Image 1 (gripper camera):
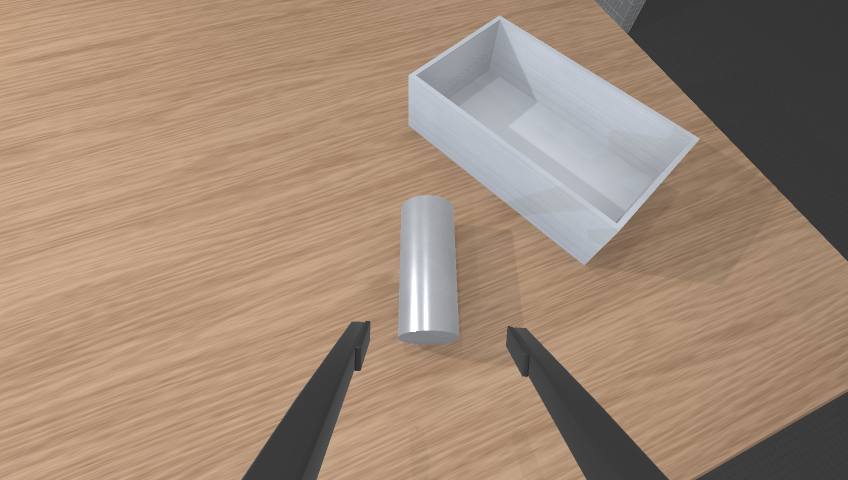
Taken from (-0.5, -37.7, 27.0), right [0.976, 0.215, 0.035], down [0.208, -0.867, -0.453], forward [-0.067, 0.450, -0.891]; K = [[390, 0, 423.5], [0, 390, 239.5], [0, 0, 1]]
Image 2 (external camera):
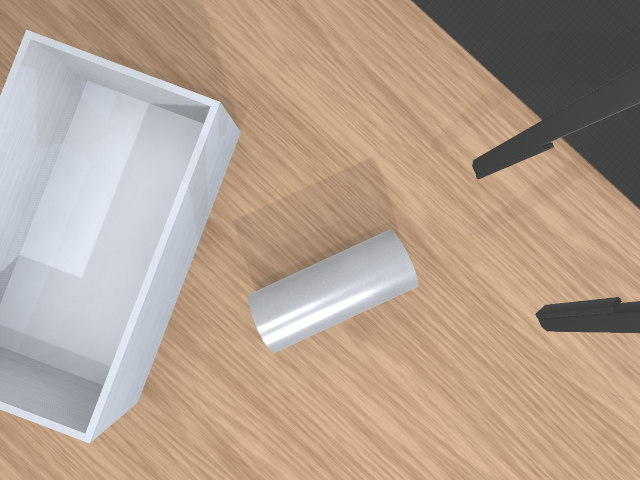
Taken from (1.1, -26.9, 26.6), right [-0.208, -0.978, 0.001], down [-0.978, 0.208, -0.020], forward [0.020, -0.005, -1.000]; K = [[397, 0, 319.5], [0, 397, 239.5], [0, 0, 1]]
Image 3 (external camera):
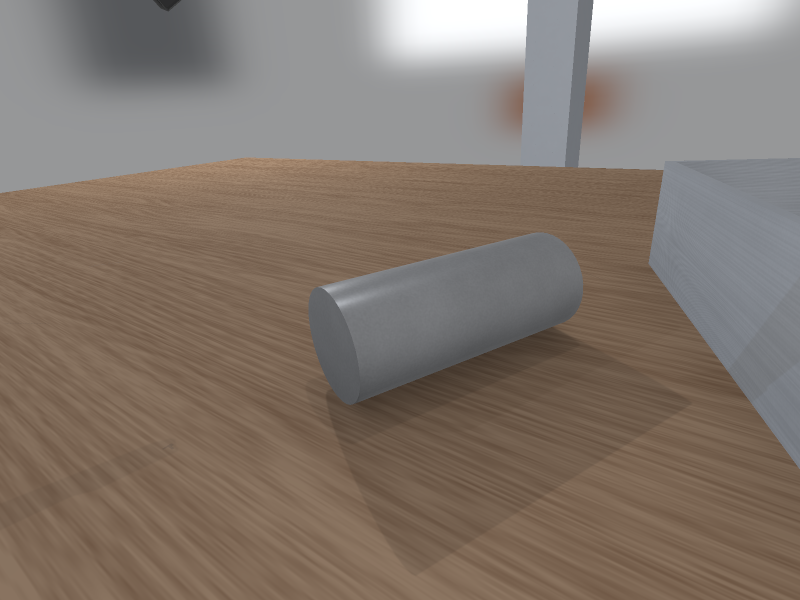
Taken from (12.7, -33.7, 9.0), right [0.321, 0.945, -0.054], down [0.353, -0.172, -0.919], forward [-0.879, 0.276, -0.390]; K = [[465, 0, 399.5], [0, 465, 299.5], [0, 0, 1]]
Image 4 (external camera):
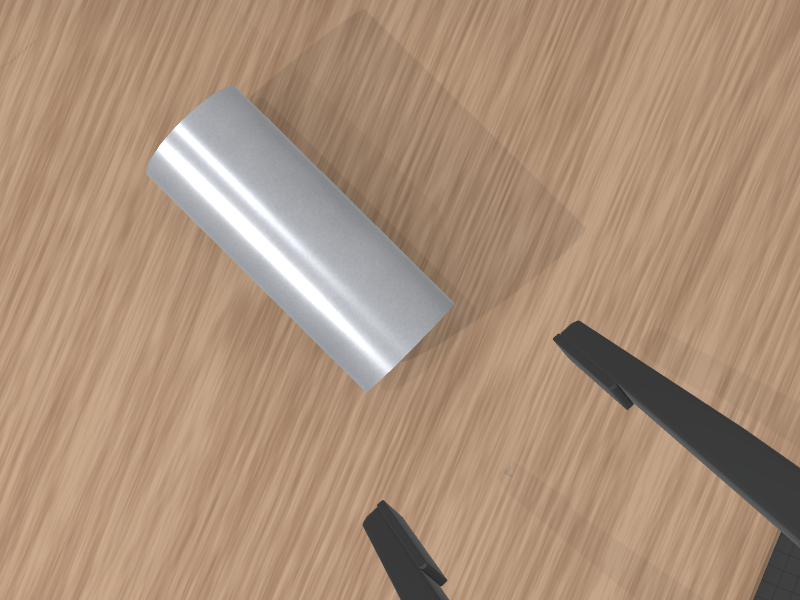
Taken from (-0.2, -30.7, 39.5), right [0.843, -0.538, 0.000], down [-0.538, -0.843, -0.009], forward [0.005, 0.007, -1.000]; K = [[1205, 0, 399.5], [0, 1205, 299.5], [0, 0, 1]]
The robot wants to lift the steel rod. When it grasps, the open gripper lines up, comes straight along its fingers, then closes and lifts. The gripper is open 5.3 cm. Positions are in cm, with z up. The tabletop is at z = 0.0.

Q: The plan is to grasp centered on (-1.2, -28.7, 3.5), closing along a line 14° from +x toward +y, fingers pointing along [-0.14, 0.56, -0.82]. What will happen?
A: It slips out of the fingers as they lift.
